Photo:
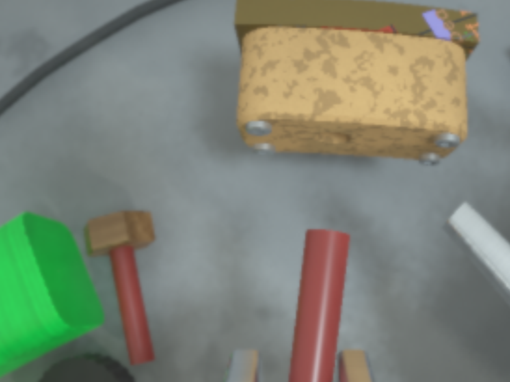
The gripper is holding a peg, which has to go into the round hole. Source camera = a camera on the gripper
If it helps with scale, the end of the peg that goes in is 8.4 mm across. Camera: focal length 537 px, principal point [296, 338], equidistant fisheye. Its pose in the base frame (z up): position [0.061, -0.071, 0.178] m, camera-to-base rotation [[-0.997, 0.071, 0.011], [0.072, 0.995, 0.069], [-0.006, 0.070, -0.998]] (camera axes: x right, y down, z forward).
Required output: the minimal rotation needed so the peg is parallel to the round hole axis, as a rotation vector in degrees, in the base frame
[0, 0, 4]

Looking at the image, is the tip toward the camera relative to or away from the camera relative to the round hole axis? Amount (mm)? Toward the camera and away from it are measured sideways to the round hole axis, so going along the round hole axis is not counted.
Toward, 25 mm

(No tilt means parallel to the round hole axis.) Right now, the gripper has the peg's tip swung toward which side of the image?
Right

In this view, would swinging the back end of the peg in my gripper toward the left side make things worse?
Yes

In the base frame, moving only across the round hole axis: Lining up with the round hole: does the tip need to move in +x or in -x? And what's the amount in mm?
-x, 1 mm

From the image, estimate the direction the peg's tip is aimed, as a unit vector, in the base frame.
[-0.19, -0.98, -0.01]

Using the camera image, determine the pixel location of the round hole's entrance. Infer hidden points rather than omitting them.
[332, 137]

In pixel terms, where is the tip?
[328, 233]

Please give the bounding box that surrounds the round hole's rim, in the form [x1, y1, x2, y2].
[314, 131, 351, 143]

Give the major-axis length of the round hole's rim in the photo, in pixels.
38 px

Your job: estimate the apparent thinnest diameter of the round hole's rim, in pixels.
11 px

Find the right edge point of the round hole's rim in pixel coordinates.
[351, 138]

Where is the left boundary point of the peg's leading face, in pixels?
[305, 230]

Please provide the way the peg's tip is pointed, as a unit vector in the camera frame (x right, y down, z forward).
[0.12, -0.99, -0.06]

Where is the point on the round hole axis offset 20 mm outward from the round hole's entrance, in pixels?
[329, 218]

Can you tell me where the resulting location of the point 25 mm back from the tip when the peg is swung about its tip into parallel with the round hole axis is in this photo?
[322, 366]

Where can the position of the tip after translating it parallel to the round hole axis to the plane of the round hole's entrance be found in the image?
[332, 99]
